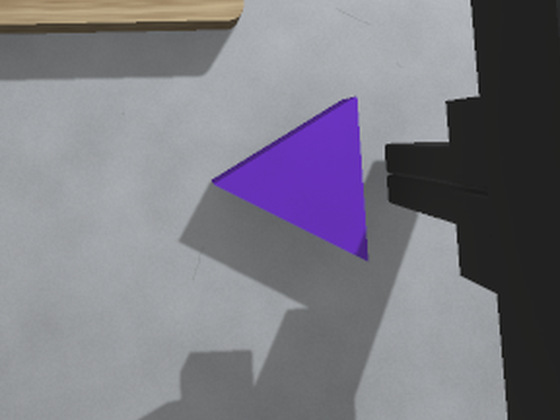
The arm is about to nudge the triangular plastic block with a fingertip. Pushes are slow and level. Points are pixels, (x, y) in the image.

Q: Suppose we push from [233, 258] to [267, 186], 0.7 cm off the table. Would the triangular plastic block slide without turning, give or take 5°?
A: No
